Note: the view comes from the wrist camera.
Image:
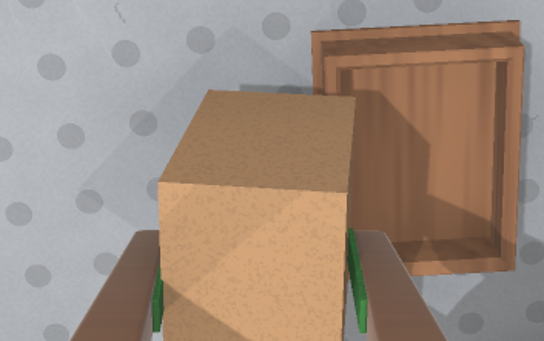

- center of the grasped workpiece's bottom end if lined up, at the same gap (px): (429, 180)
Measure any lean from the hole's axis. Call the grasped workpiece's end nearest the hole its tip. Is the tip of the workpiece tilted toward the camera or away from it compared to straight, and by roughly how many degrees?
Away from the camera, 2.1°
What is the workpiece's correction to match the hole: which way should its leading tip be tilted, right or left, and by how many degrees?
Left, 7.2 degrees
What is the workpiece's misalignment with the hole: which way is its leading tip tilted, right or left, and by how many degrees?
Right, 7.2 degrees
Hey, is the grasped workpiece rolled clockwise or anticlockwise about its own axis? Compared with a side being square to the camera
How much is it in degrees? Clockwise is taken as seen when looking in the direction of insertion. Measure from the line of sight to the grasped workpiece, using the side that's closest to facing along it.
anticlockwise, 12.1 degrees
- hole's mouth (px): (424, 169)
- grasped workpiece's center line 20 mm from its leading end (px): (268, 234)
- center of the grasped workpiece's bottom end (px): (280, 186)
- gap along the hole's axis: 5.5 mm
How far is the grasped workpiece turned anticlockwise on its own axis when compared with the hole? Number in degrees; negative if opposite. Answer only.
-3.5
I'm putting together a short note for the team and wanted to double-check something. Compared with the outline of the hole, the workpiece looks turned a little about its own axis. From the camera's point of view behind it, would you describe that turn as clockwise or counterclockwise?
Clockwise
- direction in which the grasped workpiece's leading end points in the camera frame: [0.11, -0.32, 0.94]
